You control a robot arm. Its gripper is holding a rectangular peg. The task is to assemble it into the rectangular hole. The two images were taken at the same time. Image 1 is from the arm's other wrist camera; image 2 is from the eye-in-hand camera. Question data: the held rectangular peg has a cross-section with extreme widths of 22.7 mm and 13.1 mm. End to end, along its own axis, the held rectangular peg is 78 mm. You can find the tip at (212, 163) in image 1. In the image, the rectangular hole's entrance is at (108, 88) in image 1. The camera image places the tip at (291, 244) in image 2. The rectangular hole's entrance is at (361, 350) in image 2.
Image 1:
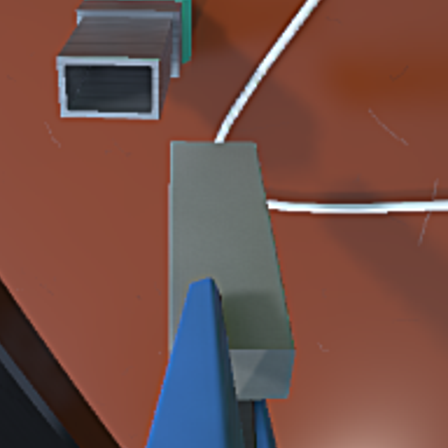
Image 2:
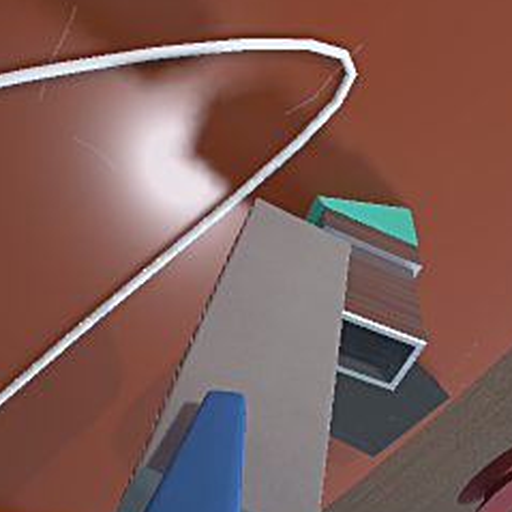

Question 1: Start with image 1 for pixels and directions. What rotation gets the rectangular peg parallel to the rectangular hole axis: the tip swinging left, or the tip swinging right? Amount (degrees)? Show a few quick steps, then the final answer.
Tip at (212, 163)
50 mm back along its center line: (222, 280)
If it were straight, that would be at (201, 278)
The difference has a component of 20.3 px right
At about 4.69 px/mm, that's 20.3 / 4.69 = 4.3 mm
Its back end leans asin(4.3 / 50) = 5° that way, so its tip points left
Answer: Right, 5°

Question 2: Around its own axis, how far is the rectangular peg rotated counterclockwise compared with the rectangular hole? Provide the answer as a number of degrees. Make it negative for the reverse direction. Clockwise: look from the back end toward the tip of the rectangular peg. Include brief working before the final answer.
Across its tip, its midline runs from (169, 163) to (254, 164)
Matched to the rectangular hole, that would run from (169, 163) to (254, 163)
So it's rolled about 1° clockwise
Answer: -1

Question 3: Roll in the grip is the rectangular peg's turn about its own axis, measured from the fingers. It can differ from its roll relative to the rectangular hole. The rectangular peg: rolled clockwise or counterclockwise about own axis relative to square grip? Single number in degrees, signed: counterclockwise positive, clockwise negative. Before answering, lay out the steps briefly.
Across its tip, its midline runs from (169, 163) to (254, 164)
Square in the fingers, that would run from (173, 177) to (252, 149)
So it's rolled about 24° clockwise
Answer: -24

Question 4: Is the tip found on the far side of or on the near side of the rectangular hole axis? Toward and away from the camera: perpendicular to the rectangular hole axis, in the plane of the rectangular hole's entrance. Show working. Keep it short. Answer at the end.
Image 1: tip at (212, 163), rectangular hole at (108, 88)
Image 2: tip at (291, 244), rectangular hole at (361, 350)
Let g be the gap along the axis, d the offset away from image 1's camera, and s the offset to the right in image 1
s ≈ 31.1 mm
In image 1 it looks 7.5 mm out along the axis: 0.43 g + 0.89 d - 0.17 s = 7.5
In image 2 it looks -23.6 mm out along the axis: 0.62 g - 0.58 d - 0.52 s = -23.6
Solving: g = 1.0 mm, d = 13.9 mm
Answer: Far side

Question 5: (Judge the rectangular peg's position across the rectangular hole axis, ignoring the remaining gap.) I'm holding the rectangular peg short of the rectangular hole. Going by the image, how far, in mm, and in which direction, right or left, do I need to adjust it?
31.1 mm, left

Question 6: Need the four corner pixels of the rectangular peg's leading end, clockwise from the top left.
(170, 141), (256, 142), (252, 185), (169, 184)

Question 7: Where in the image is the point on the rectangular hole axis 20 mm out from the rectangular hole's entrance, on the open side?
(94, 122)

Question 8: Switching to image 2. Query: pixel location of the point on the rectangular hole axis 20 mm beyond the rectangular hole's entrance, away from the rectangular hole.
(365, 407)

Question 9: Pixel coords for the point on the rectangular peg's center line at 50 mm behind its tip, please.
(249, 391)

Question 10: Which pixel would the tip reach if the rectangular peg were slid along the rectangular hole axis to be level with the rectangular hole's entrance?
(291, 242)

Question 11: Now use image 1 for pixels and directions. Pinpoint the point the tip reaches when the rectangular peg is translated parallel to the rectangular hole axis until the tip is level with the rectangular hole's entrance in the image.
(212, 161)

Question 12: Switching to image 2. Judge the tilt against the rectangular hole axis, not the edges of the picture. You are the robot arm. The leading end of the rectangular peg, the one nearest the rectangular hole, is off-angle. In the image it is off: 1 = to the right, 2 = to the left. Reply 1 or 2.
1
